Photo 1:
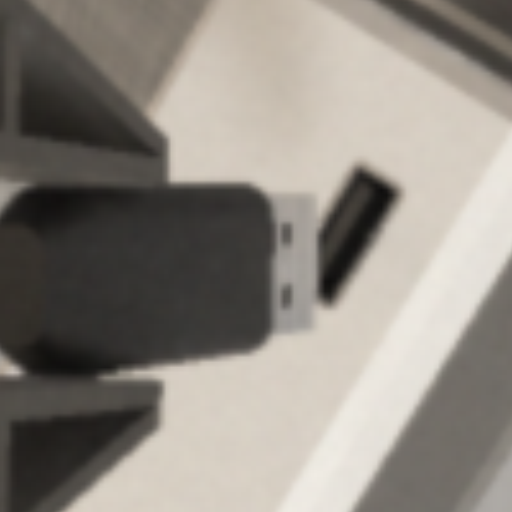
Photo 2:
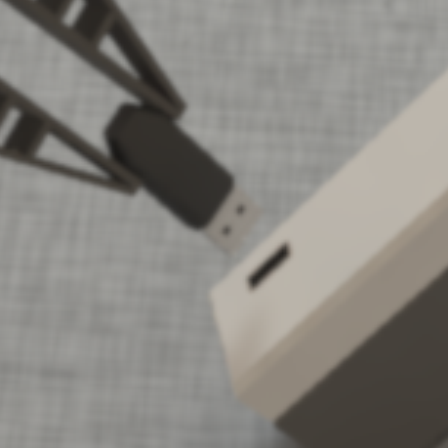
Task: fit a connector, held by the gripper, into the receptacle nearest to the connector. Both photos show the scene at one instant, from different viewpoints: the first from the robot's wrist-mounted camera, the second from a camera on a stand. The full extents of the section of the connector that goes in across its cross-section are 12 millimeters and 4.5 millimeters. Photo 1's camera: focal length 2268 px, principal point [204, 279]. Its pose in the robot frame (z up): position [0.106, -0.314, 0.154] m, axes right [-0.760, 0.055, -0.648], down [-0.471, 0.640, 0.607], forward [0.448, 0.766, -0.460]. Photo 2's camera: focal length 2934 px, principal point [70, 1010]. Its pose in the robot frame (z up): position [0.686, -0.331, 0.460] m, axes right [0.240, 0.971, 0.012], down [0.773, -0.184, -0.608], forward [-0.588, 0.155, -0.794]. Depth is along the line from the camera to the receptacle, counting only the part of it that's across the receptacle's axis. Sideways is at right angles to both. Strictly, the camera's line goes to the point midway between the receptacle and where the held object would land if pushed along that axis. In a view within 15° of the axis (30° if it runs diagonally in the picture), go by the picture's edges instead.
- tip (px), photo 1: [294, 262]
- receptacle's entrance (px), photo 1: [344, 235]
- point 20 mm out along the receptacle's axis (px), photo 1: [257, 223]
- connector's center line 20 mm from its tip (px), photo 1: [176, 271]
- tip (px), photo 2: [243, 231]
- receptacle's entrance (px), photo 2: [269, 266]
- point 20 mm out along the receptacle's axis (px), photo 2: [205, 222]
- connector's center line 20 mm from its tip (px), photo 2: [187, 181]
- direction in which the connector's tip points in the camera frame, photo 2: [0.64, 0.36, 0.68]
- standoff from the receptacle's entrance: 10.6 mm
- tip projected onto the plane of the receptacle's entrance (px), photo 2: [276, 255]
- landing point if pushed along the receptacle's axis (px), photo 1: [339, 266]

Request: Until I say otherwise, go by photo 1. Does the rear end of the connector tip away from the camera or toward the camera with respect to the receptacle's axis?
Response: away

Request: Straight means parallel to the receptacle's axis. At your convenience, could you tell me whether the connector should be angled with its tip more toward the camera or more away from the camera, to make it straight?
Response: Away

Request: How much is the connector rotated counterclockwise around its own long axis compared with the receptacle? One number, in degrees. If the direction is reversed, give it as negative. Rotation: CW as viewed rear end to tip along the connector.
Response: 31

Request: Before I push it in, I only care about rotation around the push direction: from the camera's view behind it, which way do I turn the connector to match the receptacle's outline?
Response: Clockwise

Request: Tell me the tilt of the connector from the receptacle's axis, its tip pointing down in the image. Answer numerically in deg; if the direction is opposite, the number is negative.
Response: -5

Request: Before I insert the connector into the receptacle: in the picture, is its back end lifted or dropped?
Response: Dropped

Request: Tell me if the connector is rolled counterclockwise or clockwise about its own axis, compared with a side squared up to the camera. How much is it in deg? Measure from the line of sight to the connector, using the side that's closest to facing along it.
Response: 5° clockwise

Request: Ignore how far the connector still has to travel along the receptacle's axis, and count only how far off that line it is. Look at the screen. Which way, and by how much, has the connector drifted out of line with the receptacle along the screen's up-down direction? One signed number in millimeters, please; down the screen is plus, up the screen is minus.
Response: +2.9 mm
